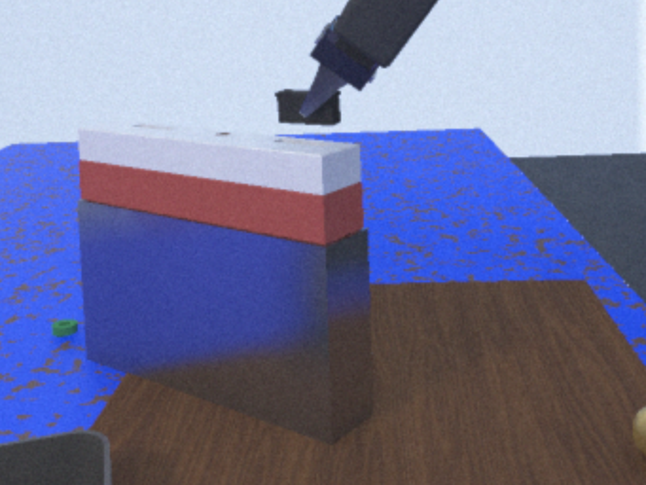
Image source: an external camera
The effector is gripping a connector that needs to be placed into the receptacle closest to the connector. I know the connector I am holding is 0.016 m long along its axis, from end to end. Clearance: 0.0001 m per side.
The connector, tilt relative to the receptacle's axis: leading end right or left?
right

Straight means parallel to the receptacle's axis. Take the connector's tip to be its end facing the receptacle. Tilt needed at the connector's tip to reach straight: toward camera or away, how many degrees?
Toward, 3°

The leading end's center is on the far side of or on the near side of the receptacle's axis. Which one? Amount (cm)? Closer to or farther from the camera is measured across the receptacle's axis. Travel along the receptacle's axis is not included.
Can't tell exactly from this view: somewhere between 0.90 cm to the near side and 1.40 cm to the far side. A closer look or another angle would help.

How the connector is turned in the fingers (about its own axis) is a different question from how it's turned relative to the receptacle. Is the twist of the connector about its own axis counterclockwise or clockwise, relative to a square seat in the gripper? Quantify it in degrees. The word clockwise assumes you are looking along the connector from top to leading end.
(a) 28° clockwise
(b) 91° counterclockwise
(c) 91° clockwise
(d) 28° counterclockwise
a

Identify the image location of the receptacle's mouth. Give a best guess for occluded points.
x=301, y=142

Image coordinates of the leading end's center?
x=309, y=122

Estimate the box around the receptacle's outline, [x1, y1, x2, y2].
[271, 138, 332, 146]

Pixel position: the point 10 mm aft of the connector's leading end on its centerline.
x=308, y=103

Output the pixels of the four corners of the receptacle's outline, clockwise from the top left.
x=271, y=141, x=282, y=138, x=332, y=143, x=322, y=146

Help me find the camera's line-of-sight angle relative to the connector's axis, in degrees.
77°

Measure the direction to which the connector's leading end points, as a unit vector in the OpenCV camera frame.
[0.08, 0.99, 0.14]

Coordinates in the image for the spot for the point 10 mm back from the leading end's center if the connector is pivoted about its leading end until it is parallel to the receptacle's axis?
x=309, y=103

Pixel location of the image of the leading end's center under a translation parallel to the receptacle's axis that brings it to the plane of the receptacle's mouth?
x=310, y=142

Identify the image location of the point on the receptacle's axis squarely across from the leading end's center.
x=301, y=123
